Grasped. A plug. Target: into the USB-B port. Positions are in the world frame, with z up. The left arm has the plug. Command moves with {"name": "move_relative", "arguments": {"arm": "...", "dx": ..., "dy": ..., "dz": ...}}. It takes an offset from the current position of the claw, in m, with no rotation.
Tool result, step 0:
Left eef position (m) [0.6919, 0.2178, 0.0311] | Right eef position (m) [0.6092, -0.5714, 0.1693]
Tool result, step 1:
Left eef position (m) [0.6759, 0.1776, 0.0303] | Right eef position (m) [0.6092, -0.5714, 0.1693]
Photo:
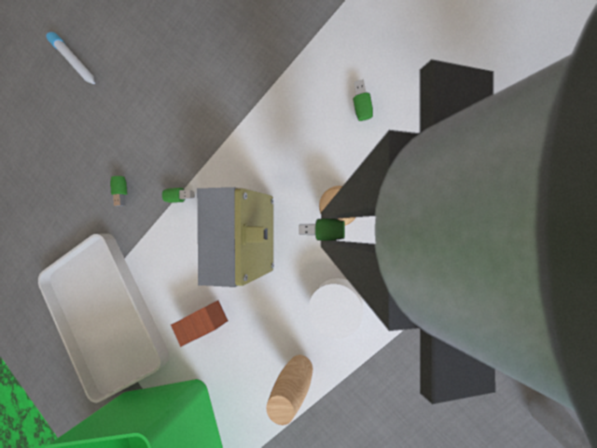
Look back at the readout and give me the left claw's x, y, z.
[0.6759, 0.1776, 0.0303]
